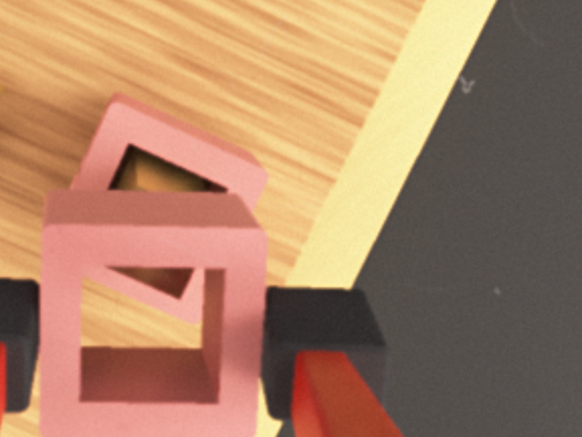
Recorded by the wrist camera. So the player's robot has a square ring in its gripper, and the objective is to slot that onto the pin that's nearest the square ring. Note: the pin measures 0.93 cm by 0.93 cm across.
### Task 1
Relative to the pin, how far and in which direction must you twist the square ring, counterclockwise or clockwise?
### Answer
Twist it 22.8° clockwise.
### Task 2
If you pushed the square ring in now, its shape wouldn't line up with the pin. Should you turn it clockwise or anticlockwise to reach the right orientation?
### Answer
Turn it clockwise.
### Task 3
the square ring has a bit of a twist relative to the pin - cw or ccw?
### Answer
ccw
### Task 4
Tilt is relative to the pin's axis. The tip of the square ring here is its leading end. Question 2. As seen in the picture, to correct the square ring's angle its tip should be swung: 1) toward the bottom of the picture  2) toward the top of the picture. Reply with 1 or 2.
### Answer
1
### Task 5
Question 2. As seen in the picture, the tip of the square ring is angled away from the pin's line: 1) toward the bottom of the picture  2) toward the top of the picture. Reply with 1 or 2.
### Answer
2
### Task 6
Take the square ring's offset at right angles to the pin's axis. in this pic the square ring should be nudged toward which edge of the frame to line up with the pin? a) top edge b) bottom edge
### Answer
a
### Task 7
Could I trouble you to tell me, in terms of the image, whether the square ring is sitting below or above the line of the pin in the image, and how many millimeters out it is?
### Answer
Below, 4.5 mm
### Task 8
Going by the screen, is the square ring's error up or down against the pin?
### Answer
The error is down on the screen.
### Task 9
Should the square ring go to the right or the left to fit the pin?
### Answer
It should go to the right.
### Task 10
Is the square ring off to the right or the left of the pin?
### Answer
It's off to the left.
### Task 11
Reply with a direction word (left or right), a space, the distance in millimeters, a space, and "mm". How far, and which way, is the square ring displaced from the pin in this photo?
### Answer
left 1.9 mm
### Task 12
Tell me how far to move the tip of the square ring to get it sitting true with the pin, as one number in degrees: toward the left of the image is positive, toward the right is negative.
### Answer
-2.5°
